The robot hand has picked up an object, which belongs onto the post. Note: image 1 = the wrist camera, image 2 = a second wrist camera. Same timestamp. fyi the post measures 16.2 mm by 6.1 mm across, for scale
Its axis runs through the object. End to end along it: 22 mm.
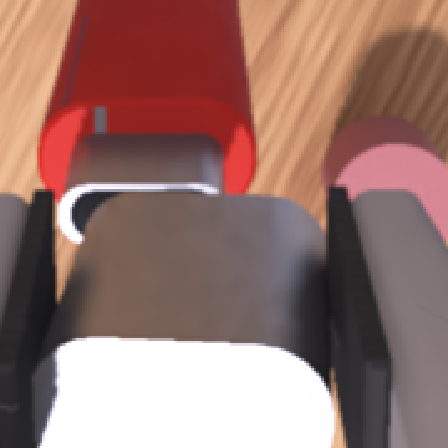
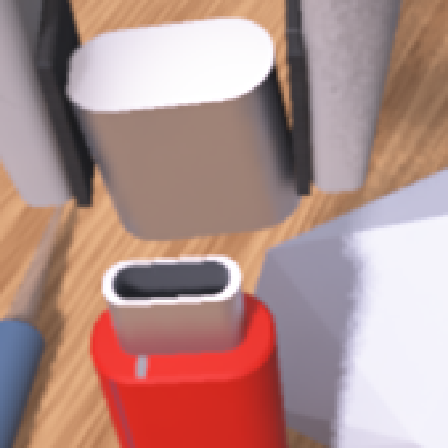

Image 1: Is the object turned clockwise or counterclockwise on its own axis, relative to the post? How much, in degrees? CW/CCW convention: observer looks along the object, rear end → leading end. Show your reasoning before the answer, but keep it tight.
Across its leading end, its midline runs from (84, 245) to (327, 255)
Matched to the post, that would run from (84, 245) to (327, 255)
So it's rolled about 0°
Answer: 0°
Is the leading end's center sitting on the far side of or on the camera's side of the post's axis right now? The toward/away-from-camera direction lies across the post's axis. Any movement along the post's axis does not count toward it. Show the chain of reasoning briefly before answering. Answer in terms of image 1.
Image 1: leading end at (205, 250), post at (143, 214)
Image 2: leading end at (210, 198), post at (171, 280)
Let g be the gap along the axis, d the offset away from image 1's camera, and s the offset to the right in image 1
s ≈ 5.7 mm
In image 1 it looks 2.7 mm out along the axis: 0.47 g + 0.88 d - 0.04 s = 2.7
In image 2 it looks 8.1 mm out along the axis: 0.57 g - 0.8 d - 0.19 s = 8.1
Solving: g = 11.9 mm, d = -3.0 mm
Answer: camera's side
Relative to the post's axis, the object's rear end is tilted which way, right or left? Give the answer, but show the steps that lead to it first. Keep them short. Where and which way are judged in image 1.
Leading end at (205, 250)
20 mm back along its center line: (181, 395)
If it were straight, that would be at (209, 395)
The difference has a component of 27.6 px left
At about 14.12 px/mm, that's 27.6 / 14.12 = 2.0 mm
Its rear end leans asin(2.0 / 20) = 6° that way, so its leading end points right
Answer: left
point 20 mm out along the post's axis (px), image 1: (134, 334)
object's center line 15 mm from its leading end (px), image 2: (183, 111)
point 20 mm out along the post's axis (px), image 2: (149, 175)
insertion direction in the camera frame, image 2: [0.01, 0.63, 0.78]
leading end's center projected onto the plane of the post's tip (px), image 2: (220, 258)
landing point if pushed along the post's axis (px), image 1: (203, 186)
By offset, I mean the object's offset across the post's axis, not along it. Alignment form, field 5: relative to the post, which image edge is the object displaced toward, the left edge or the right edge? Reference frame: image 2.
Right edge
